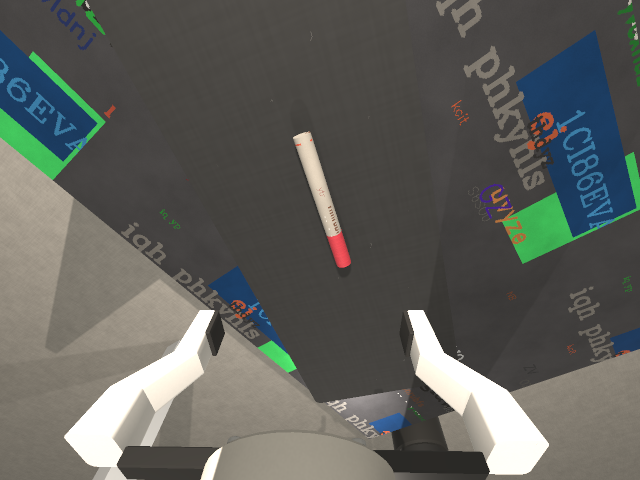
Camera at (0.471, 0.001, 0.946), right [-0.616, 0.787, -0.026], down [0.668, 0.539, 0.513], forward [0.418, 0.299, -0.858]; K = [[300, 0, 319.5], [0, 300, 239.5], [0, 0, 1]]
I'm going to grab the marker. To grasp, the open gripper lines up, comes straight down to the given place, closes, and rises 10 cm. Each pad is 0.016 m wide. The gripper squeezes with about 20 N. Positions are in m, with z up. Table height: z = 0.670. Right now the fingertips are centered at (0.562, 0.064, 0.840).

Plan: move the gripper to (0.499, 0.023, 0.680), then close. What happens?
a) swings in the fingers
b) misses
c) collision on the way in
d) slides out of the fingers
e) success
b

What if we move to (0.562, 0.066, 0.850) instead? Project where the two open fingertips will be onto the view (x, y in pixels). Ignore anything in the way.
(219, 340) and (408, 340)

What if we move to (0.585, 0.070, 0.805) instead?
(231, 305) and (370, 305)

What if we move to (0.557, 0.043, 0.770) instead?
(230, 225) and (362, 224)

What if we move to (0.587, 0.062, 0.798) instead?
(220, 293) and (356, 293)

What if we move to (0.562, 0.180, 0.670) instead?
(363, 255) and (444, 254)

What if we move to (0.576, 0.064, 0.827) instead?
(217, 318) and (377, 318)

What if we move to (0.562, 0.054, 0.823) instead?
(216, 290) and (381, 290)

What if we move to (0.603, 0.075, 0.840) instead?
(204, 370) and (360, 372)
